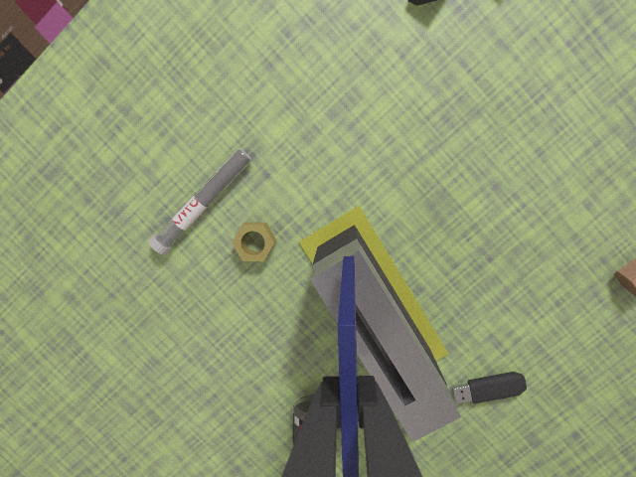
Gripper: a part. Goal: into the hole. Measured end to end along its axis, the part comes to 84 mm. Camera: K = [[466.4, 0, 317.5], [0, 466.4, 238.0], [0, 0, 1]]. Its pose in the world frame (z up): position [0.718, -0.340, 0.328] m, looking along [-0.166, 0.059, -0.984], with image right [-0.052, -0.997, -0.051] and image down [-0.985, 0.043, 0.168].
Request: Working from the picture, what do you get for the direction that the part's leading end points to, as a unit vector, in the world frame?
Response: [0.05, -0.03, -1.00]

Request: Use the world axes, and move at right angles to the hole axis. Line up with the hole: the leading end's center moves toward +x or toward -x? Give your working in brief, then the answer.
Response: Move to the right ≈ 12.1 mm, along [0.09, -1.00, 0.00]
Move away from the viewer ≈ 25.8 mm, along [-1.00, -0.09, 0.00]
x: 12.1 × 0.09 + 25.8 × -1.0 = -24.7 mm
So: -x

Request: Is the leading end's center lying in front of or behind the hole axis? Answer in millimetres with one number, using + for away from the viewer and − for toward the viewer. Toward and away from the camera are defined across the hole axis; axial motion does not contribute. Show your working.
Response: Leading end at (350, 318), hole at (379, 353)
Gap along the axis ≈ 12.4 mm
Pushed straight in, it lands at (350, 310)
Its miss has a component of 47.0 px toward the viewer
Scale that way ≈ 1.82 px/mm
Offset = 47.0 / 1.82 = 25.8 mm
So: -25.8

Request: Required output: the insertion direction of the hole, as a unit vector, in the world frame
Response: [0.00, 0.00, -1.00]

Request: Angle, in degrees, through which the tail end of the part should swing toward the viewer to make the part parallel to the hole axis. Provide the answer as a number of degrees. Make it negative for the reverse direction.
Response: 2

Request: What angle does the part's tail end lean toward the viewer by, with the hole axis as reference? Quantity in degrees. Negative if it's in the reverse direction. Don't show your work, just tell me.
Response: -2

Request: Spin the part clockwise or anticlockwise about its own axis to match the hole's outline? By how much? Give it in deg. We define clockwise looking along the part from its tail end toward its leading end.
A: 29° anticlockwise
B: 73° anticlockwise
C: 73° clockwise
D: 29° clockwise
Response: A

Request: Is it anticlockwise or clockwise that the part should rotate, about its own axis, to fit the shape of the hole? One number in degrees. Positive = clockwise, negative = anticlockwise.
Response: -29

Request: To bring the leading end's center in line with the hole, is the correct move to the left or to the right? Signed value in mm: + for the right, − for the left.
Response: 12.1

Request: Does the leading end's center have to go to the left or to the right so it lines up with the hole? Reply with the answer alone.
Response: right
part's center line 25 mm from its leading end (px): (350, 339)
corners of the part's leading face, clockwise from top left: (343, 256), (354, 255), (357, 376), (347, 376)
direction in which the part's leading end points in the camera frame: [0.07, -0.21, 0.97]
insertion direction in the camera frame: [0.05, -0.17, 0.98]
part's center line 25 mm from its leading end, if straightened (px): (351, 337)
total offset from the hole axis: 28.5 mm
